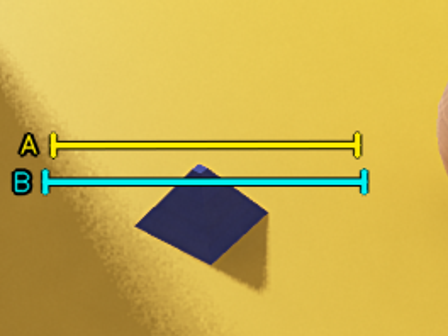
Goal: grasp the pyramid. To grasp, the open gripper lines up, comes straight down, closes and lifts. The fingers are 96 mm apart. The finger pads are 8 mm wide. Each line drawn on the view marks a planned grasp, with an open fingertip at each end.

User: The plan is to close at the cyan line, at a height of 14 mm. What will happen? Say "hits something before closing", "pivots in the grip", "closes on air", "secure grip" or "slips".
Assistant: slips
